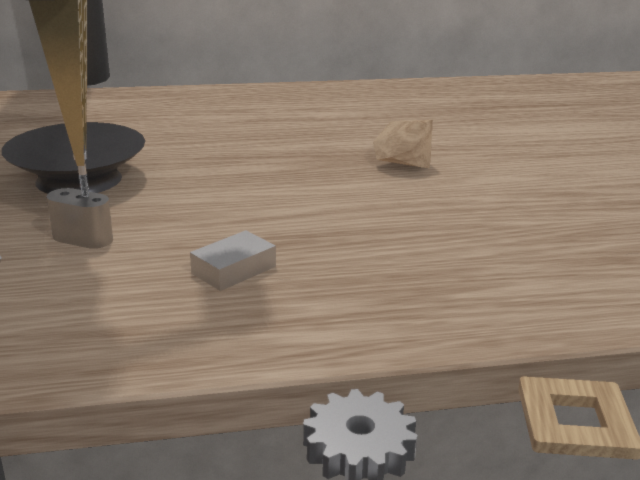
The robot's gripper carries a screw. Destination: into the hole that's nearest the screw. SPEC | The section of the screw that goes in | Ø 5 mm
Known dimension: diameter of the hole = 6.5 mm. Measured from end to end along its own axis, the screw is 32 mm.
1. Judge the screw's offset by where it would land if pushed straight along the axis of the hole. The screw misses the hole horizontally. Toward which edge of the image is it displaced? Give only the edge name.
right
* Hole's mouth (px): [80, 196]
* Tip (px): [85, 195]
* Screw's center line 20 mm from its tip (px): [81, 168]
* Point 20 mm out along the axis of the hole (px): [77, 168]
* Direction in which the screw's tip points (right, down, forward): [-0.03, 0.86, 0.51]
